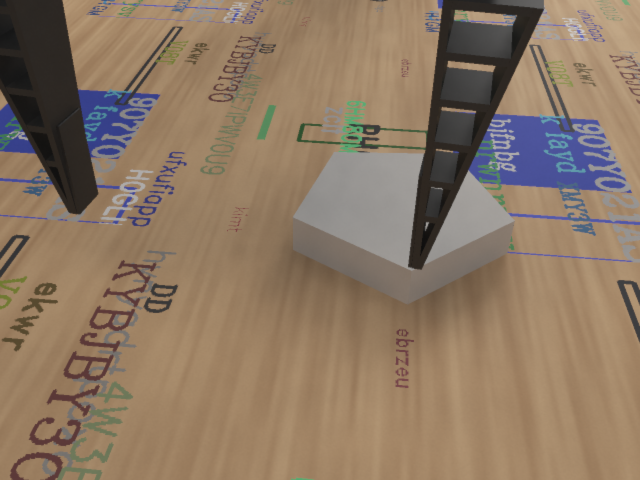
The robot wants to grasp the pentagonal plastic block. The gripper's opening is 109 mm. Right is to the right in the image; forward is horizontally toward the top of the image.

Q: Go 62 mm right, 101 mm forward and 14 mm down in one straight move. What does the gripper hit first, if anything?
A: Nothing
